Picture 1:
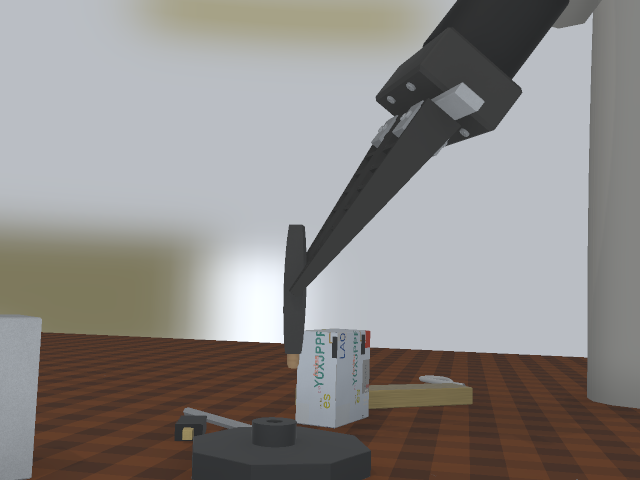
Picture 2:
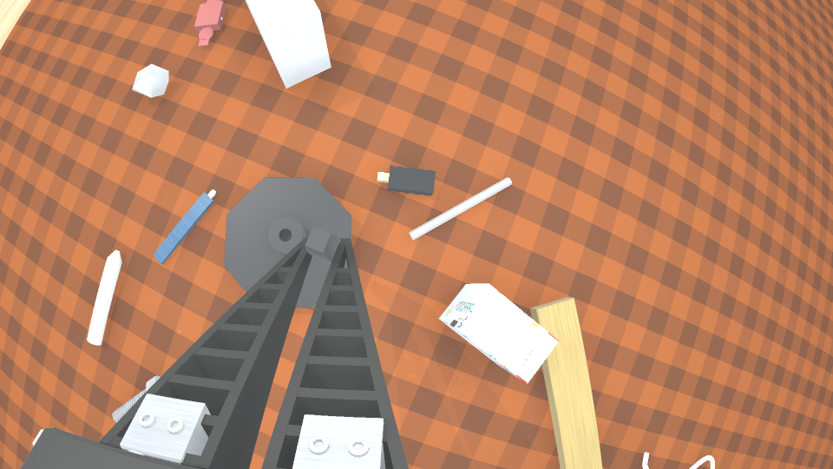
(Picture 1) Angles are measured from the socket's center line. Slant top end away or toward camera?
toward

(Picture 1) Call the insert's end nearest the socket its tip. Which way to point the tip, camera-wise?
Away from the camera.

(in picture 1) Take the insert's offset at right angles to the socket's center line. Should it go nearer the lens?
Yes

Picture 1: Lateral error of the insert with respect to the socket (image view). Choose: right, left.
Right
